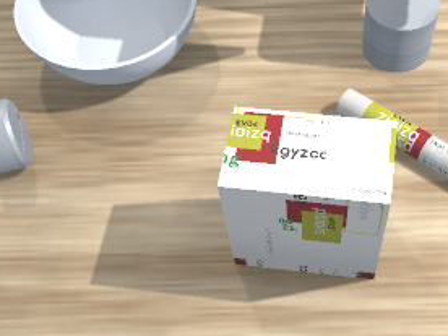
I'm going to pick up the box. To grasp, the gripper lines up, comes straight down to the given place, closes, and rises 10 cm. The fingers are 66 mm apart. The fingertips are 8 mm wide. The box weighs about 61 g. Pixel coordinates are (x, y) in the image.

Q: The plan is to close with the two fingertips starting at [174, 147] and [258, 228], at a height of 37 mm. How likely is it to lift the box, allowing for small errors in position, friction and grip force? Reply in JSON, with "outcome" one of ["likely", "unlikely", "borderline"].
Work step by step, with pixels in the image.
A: Way in: a finger hits the box at [247, 190].
Answer: {"outcome": "unlikely"}
